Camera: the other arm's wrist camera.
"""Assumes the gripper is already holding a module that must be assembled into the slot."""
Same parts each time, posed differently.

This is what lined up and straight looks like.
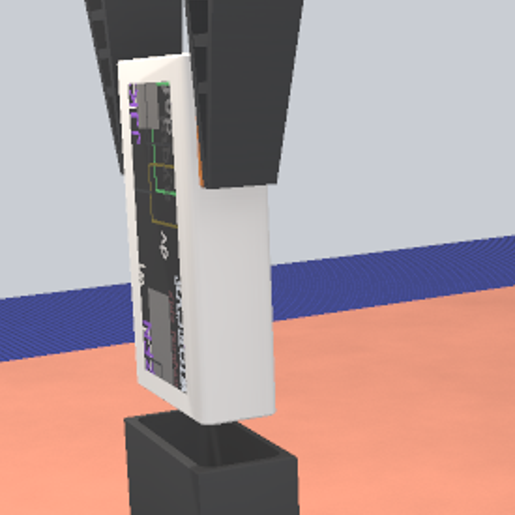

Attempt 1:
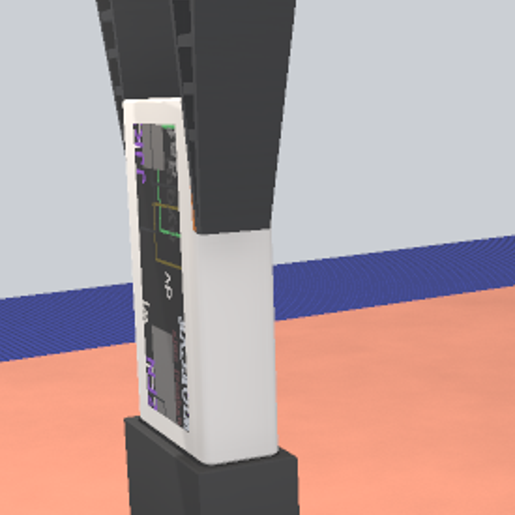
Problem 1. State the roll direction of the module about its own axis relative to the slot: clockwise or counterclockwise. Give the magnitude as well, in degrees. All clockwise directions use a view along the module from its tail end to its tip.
0°

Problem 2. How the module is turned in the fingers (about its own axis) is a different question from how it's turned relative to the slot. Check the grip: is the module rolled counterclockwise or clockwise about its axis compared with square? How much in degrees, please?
6° counterclockwise

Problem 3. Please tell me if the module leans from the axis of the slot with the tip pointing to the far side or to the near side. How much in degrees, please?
0°

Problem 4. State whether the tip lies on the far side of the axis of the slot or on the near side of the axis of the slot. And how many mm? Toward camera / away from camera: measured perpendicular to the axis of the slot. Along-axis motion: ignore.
0.3 mm to the near side

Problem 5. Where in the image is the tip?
(205, 434)

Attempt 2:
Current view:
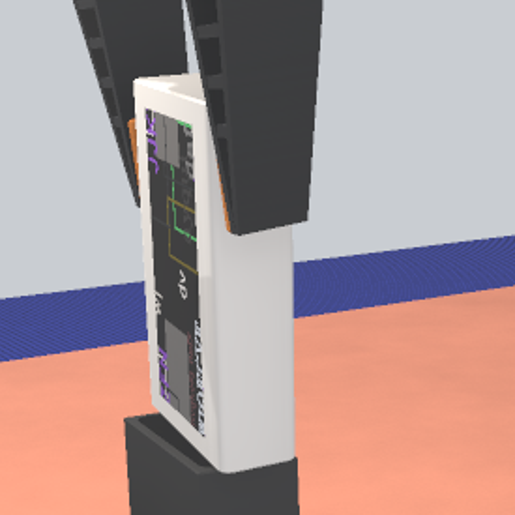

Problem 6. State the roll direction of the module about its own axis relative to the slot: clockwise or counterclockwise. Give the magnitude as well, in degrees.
0°

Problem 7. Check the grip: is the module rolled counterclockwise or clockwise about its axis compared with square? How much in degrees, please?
0°

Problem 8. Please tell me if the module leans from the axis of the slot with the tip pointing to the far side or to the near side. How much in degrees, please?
7° to the far side

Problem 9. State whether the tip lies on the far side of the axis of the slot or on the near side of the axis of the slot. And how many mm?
6.2 mm to the near side

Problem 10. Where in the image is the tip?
(219, 429)
